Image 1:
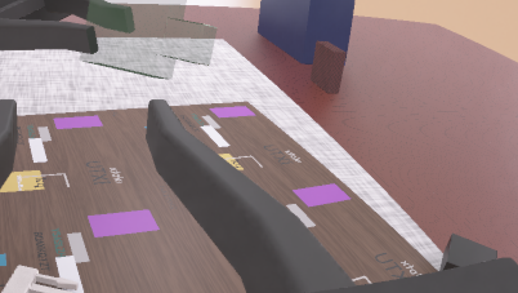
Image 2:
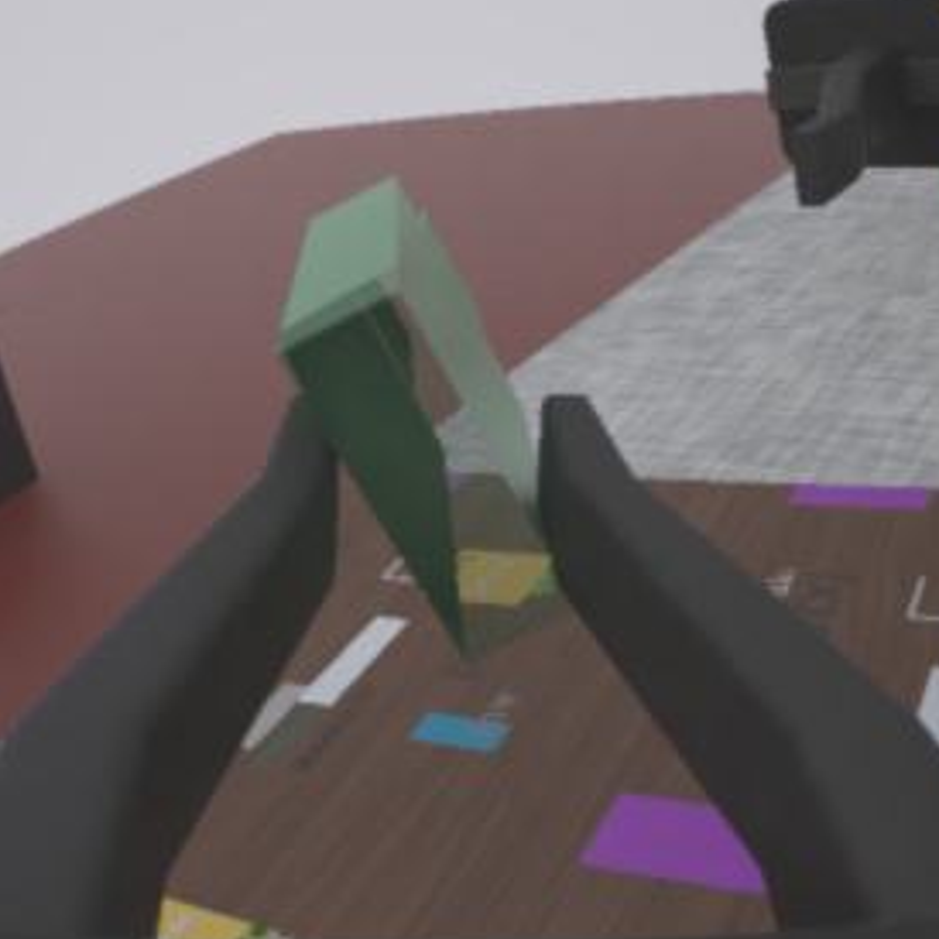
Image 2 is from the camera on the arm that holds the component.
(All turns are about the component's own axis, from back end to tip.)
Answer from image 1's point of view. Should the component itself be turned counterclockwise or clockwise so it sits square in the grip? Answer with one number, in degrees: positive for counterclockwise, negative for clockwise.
29
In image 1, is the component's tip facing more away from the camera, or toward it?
Toward
